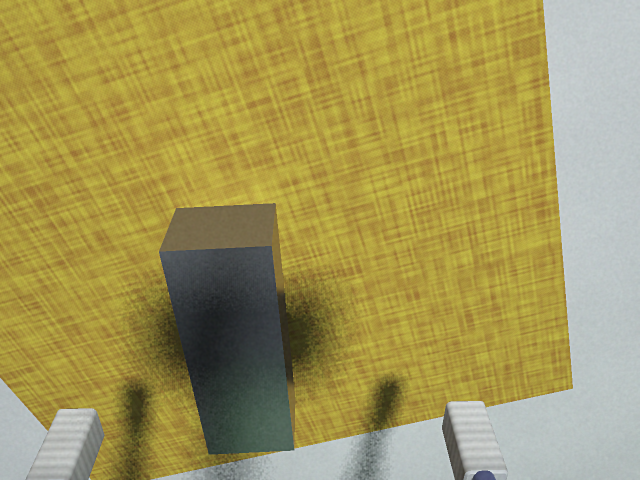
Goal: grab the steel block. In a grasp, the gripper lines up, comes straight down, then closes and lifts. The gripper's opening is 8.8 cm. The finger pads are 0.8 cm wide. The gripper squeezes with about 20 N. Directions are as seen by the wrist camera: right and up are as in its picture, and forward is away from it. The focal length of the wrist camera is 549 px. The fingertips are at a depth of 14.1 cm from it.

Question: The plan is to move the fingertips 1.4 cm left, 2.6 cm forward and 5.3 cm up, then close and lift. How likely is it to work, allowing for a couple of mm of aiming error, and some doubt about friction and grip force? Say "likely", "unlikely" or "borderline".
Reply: borderline

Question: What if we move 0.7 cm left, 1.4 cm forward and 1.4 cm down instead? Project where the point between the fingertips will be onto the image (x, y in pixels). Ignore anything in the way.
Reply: (251, 450)

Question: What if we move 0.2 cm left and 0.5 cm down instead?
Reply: (266, 439)
